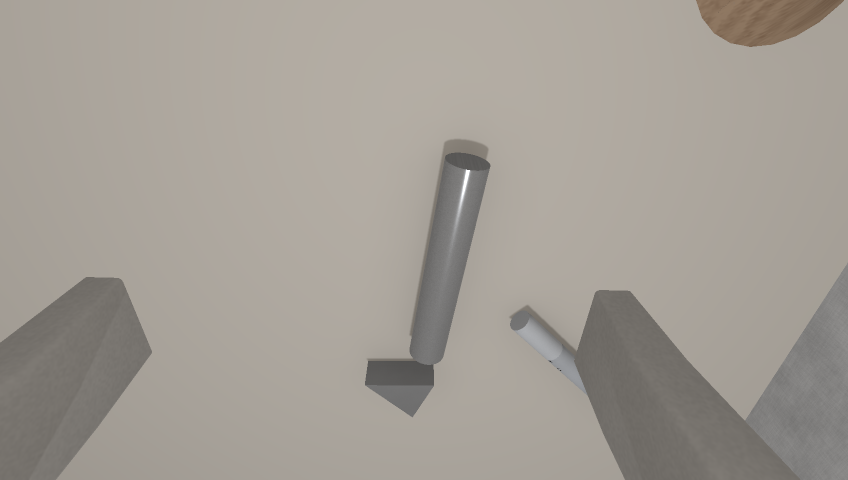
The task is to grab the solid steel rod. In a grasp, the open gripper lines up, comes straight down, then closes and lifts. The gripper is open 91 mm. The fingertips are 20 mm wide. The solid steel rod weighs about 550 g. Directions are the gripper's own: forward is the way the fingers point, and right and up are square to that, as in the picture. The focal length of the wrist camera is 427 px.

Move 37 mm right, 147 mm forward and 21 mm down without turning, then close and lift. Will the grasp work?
No.
